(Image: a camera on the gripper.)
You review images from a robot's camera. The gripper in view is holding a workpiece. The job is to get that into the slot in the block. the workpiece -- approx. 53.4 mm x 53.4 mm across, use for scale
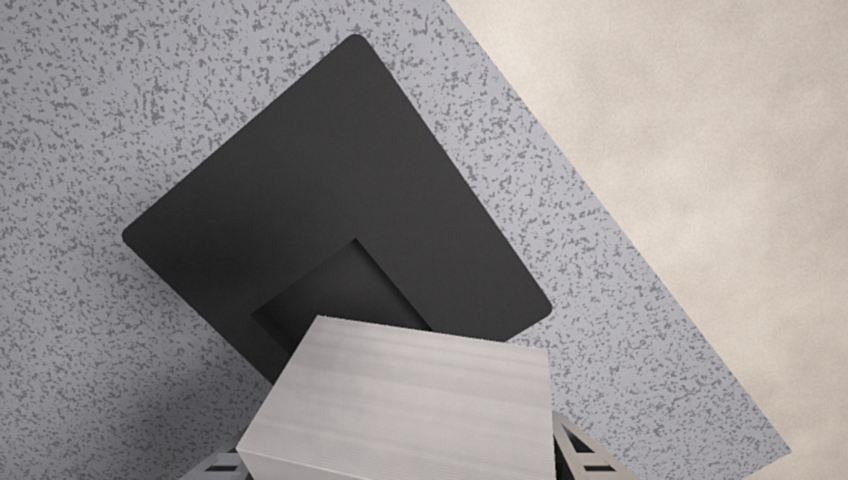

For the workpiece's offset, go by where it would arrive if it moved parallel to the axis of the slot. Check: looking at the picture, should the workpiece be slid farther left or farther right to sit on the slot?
Farther left
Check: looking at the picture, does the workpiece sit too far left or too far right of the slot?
Too far right
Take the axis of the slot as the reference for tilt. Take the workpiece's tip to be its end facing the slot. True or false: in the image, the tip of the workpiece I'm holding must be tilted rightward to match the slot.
False
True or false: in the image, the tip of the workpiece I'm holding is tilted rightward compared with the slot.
True
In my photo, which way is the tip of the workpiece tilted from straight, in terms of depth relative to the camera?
Toward the camera
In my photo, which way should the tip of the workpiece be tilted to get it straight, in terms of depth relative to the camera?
Away from the camera
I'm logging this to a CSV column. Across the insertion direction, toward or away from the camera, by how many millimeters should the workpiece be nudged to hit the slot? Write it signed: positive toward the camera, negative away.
-15.5
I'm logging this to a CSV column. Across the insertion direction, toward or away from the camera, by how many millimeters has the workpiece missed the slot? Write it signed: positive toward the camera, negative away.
15.5
